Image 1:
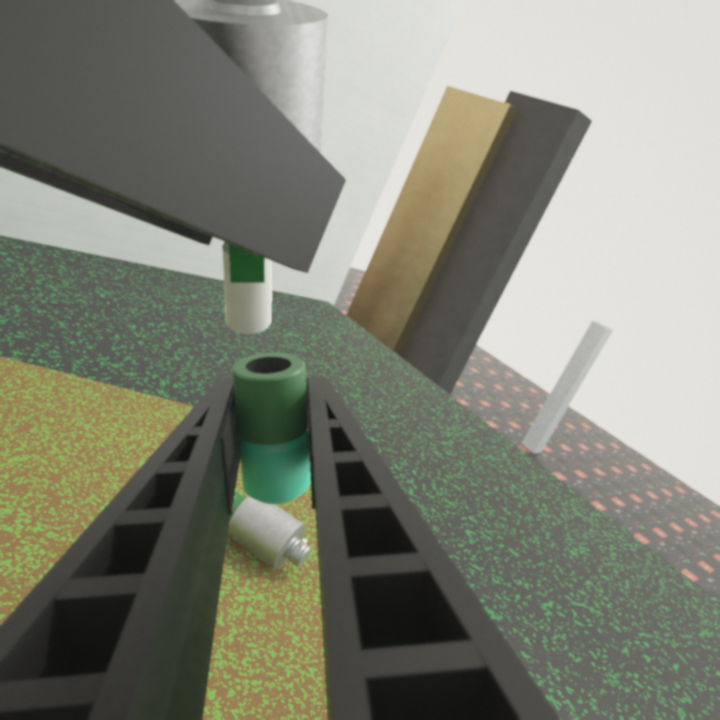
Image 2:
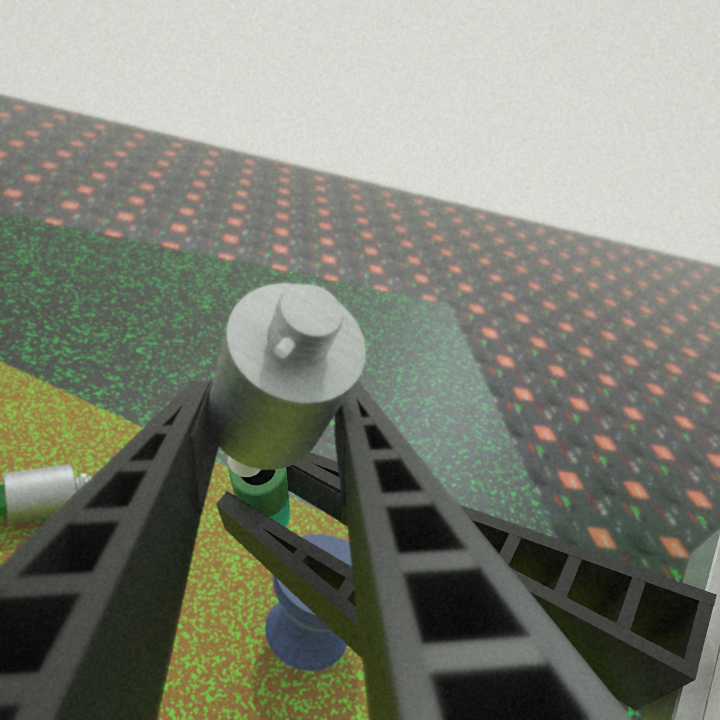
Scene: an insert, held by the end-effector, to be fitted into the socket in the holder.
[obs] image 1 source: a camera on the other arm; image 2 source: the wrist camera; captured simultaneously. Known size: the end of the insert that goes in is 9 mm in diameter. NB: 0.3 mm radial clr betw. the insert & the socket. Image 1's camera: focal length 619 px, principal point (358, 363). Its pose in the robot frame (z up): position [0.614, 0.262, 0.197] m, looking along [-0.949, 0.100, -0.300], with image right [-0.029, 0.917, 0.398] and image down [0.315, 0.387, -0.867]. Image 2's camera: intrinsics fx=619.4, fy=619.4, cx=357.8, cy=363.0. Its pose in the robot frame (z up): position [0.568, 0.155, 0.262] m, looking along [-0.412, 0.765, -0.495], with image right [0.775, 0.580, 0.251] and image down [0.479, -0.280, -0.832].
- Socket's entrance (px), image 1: (268, 364)
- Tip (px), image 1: (248, 321)
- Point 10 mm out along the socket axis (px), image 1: (265, 318)
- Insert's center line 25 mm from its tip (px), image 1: (246, 203)
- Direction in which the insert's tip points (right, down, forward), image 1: [-0.09, 0.79, 0.61]
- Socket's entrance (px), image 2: (257, 469)
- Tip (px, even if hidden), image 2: (245, 460)
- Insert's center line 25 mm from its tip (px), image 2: (265, 415)
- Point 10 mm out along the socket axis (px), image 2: (254, 449)
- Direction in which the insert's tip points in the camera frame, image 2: [-0.32, 0.51, 0.80]
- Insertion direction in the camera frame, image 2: [-0.04, 0.61, 0.79]
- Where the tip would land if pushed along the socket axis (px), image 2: (249, 478)
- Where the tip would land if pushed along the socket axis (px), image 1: (252, 365)

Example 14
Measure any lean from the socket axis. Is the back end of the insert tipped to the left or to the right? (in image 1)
right

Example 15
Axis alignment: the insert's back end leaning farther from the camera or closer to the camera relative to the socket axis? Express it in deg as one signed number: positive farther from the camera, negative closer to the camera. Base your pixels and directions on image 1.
-16

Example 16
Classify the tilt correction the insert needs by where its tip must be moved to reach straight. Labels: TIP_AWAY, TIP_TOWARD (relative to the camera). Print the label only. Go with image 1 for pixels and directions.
TIP_TOWARD

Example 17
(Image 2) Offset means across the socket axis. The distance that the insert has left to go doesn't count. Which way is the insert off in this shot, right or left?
It's off to the left.

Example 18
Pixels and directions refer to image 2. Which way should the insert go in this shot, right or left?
It should go right.

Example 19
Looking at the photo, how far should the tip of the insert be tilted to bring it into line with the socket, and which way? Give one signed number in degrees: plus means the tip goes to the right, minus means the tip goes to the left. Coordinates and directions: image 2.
14°

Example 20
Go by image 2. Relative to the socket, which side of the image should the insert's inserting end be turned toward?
Right
